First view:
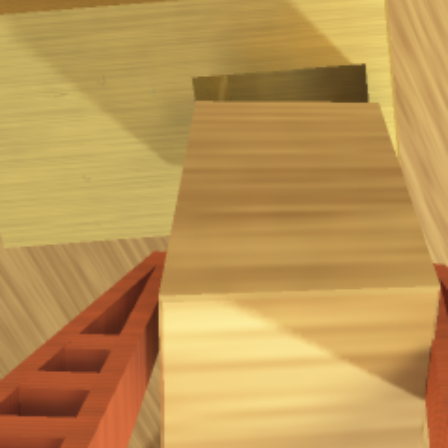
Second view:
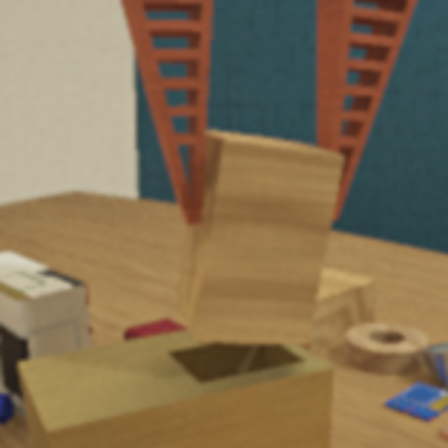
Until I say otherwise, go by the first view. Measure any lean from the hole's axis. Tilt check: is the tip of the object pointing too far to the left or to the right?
left

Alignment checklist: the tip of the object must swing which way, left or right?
right

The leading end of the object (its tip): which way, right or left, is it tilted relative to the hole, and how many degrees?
Left, 9°

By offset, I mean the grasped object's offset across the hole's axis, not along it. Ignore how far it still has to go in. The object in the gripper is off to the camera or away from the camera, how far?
Away from the camera, 1.7 mm.

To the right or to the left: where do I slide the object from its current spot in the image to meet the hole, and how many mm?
To the left, 1.8 mm

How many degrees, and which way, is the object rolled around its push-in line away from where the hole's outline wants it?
9° clockwise.

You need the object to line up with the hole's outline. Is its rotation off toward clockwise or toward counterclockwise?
It's off toward clockwise.

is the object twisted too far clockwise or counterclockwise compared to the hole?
clockwise
